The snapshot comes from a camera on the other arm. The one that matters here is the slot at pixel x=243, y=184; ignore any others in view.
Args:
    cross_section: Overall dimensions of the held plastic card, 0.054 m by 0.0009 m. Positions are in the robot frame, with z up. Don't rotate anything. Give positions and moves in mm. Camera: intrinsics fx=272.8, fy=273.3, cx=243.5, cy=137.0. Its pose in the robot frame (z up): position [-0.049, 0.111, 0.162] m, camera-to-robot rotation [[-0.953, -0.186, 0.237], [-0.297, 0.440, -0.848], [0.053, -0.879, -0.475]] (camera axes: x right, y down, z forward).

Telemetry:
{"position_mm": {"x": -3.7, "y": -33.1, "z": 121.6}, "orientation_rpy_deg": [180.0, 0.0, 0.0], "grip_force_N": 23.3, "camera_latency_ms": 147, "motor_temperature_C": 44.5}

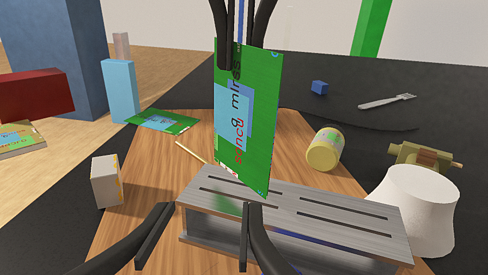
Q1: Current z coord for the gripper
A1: 121.6
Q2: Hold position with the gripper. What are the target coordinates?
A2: {"x": -3.7, "y": -33.1, "z": 121.6}
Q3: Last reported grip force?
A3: 23.3 N
